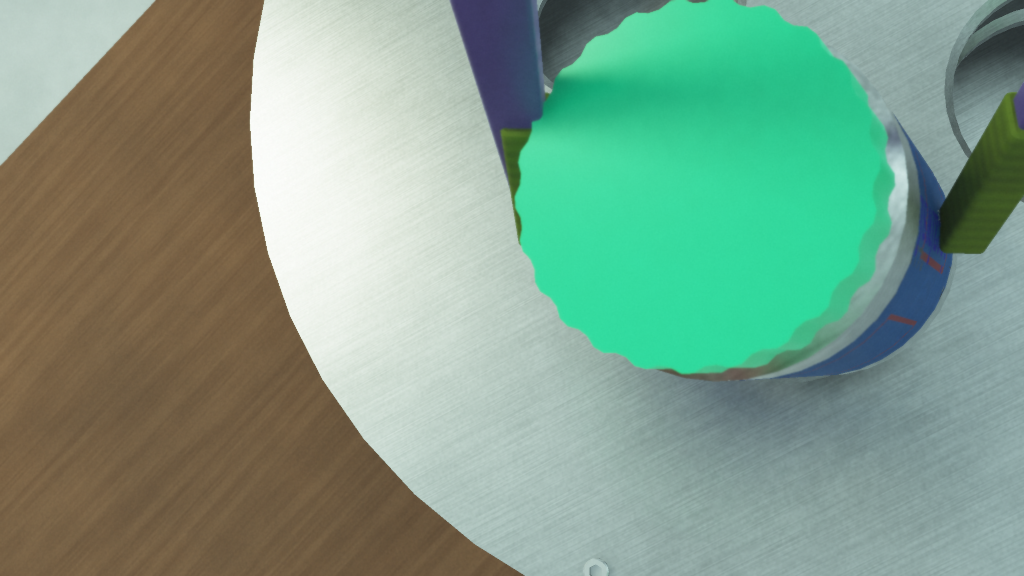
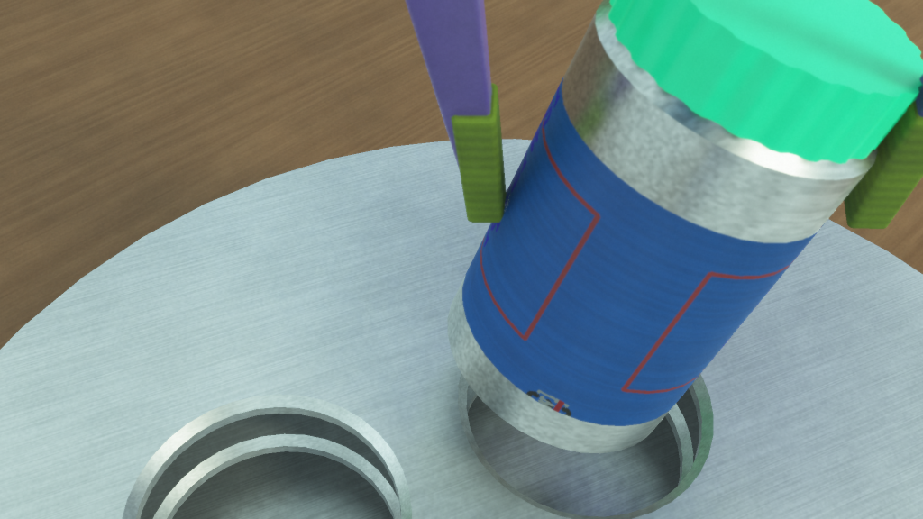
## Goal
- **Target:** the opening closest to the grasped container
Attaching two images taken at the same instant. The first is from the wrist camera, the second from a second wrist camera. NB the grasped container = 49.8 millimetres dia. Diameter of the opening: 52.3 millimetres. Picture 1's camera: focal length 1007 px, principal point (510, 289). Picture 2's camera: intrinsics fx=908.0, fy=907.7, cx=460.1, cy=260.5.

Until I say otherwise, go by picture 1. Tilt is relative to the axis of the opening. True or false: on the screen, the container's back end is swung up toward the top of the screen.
False
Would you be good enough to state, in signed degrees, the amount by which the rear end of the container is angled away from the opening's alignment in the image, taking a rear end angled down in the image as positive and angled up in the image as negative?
+7°
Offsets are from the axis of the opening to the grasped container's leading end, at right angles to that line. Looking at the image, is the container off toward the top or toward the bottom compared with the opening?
It's off toward the bottom of the image.
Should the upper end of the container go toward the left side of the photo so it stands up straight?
No
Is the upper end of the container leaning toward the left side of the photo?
Yes
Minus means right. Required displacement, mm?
8 mm
